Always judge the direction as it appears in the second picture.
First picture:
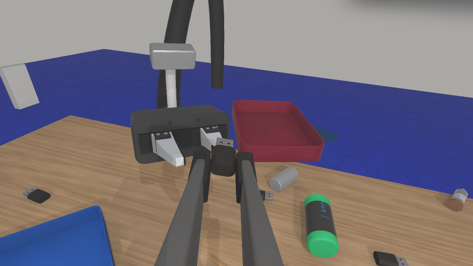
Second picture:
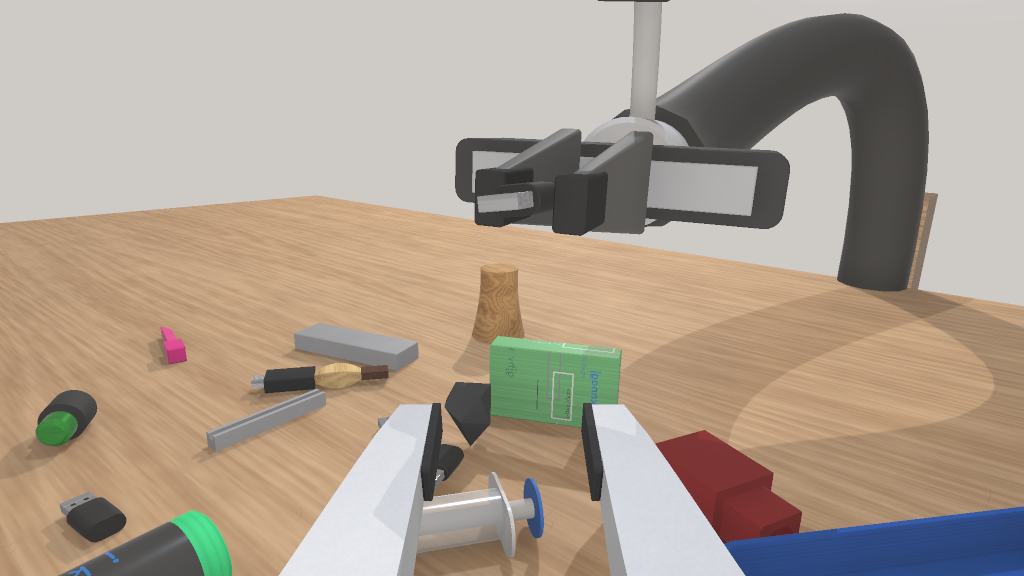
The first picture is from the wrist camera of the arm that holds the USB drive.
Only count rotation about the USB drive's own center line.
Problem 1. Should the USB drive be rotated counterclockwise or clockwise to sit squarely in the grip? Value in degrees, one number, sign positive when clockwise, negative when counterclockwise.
9.1
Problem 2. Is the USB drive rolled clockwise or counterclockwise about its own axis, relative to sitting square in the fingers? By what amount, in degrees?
9.1 degrees counterclockwise
